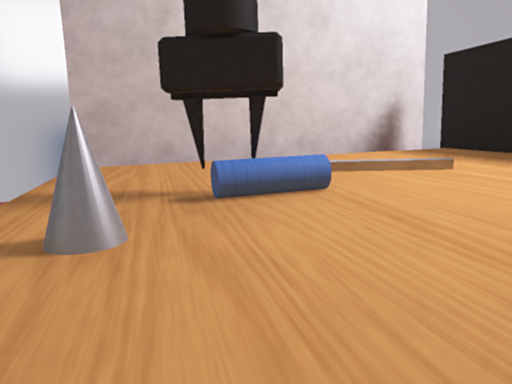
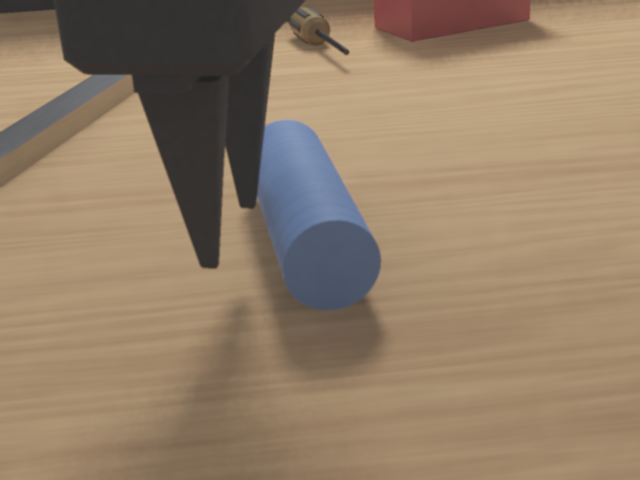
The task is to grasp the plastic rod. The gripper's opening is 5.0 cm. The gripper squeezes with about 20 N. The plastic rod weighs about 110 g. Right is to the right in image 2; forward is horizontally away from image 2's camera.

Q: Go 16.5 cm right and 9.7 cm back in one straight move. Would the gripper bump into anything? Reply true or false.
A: true
